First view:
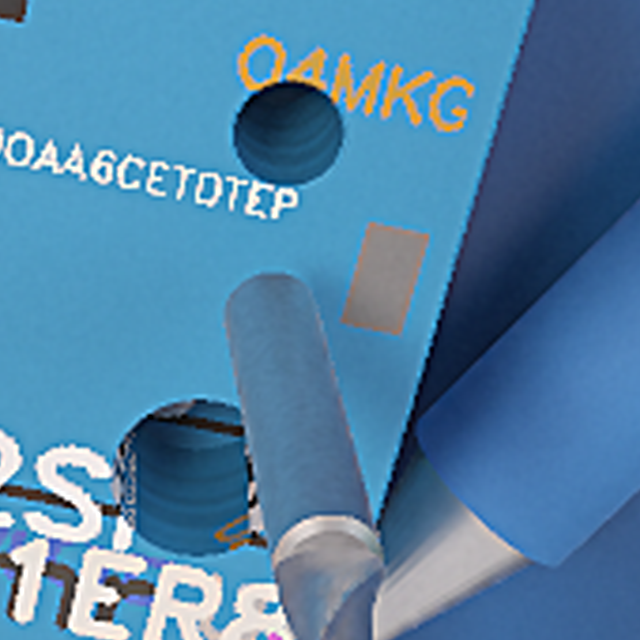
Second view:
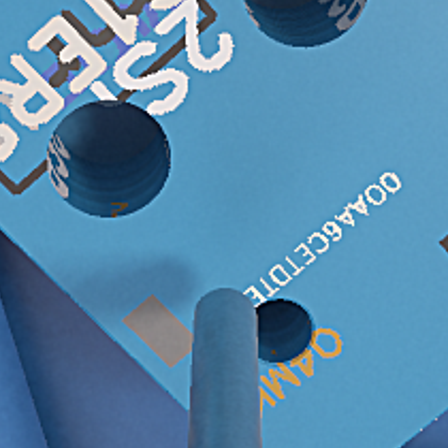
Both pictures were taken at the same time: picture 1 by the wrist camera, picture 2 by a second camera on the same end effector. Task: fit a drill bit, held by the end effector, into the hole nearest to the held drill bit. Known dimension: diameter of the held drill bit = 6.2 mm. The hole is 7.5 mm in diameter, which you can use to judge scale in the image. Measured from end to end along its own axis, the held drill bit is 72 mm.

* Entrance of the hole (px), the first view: (288, 136)
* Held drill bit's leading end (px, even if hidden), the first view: (269, 310)
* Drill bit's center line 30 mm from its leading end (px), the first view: (323, 545)
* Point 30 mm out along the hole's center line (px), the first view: (306, 310)
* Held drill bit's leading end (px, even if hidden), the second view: (225, 313)
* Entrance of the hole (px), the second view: (278, 332)
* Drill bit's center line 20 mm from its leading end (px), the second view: (224, 413)
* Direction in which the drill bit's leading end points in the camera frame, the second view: [0.05, -0.33, 0.94]
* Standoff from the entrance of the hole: 8.9 mm
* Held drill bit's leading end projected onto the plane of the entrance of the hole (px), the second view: (217, 279)
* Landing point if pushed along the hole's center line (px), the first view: (265, 260)
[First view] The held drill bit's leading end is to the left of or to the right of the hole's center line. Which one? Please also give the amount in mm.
Left, 2.3 mm
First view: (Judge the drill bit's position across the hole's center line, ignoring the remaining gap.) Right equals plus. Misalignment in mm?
-2.3 mm
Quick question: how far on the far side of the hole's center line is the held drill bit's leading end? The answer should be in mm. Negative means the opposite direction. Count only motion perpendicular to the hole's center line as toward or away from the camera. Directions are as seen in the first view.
8.8
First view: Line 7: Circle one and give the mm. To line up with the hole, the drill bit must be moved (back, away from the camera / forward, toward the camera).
Forward, toward the camera, 8.8 mm
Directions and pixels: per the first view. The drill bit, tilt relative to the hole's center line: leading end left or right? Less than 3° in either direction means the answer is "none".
Left
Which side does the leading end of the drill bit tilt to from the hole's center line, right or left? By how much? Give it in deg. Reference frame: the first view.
Left, 4°
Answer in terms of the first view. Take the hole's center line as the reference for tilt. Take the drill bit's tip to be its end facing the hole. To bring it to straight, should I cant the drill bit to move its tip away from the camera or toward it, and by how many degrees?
Tip away from the camera, 4°
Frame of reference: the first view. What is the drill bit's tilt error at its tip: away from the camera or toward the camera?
The tip is off by 4° toward the camera.
